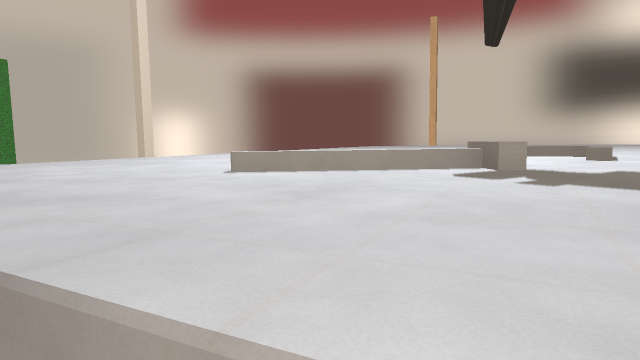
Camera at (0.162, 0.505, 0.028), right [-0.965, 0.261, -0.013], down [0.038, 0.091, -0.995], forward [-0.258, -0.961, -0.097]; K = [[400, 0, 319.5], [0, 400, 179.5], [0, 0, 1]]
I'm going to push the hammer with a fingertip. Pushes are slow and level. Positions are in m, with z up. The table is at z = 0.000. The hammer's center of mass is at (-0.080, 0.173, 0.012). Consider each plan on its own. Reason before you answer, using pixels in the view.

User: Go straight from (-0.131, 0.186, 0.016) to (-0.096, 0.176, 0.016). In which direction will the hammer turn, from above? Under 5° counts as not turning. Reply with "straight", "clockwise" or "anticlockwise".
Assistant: Center of mass: (473, 155)
Path: (527, 150) to (490, 151)
Looking along the push, its line passes 0.001 m right of the center of mass.
That leaves almost no lever to turn it.
Answer: straight

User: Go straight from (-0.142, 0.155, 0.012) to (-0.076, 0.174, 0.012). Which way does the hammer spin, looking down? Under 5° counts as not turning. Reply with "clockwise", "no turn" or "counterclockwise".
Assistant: Center of mass: (473, 155)
Path: (514, 153) to (470, 155)
The line of the push goes through the center of mass.
That leaves almost no lever to turn it.
Answer: no turn

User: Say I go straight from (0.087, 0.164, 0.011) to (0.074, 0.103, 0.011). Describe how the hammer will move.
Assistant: Center of mass: (473, 155)
Path: (300, 159) to (301, 156)
Looking along the push, its line passes 0.165 m left of the center of mass.
Pushing on the left turns it clockwise.
Answer: It slides, and turns clockwise by about 15° (seen from above).
